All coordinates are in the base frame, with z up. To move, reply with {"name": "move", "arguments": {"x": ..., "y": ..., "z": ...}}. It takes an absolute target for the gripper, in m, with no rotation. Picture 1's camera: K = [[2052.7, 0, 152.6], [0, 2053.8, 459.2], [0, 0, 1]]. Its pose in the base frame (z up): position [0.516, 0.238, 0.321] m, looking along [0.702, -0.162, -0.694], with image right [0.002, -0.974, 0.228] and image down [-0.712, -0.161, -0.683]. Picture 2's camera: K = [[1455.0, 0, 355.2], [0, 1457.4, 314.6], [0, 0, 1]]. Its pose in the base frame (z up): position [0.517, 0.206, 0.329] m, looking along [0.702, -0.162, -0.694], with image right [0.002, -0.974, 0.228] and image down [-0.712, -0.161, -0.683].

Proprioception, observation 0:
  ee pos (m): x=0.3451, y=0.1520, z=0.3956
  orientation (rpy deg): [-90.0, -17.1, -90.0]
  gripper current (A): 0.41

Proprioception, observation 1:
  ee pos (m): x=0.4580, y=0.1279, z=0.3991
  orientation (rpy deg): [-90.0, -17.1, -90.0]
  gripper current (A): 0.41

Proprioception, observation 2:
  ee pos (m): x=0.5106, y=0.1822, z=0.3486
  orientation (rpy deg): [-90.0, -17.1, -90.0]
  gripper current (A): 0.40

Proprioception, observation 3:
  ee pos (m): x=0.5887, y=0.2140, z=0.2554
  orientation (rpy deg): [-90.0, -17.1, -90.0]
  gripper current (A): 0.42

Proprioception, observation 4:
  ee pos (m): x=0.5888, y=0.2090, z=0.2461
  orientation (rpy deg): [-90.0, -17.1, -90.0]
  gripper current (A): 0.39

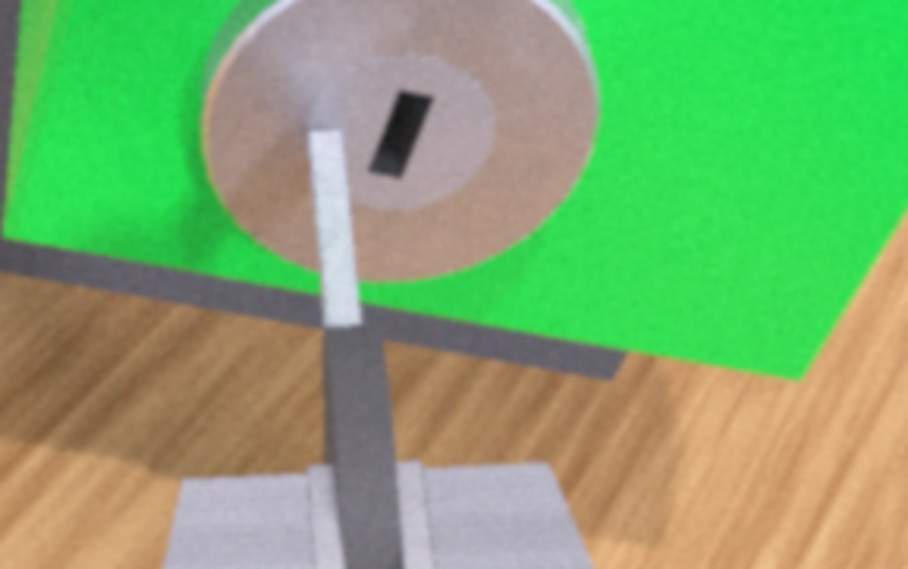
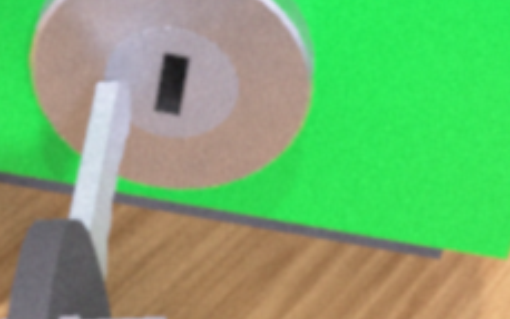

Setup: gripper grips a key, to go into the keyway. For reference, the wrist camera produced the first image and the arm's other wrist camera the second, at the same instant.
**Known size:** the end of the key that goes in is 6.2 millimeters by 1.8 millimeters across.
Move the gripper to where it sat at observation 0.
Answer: {"name": "move", "arguments": {"x": 0.3451, "y": 0.1520, "z": 0.3956}}
